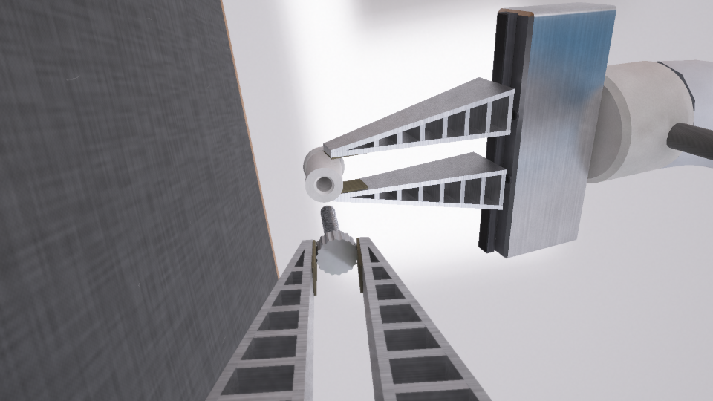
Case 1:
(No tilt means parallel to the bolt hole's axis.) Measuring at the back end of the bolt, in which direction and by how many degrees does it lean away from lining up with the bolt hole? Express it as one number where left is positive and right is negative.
-5°
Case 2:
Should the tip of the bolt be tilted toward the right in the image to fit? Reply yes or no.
yes
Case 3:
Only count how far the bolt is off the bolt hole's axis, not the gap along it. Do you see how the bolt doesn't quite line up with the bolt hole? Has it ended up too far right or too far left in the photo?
It's ended up too far right.
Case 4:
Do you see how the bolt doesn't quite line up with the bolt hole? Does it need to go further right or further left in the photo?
It needs to go further left.
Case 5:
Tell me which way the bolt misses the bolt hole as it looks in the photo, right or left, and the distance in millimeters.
Right, 1.3 millimeters
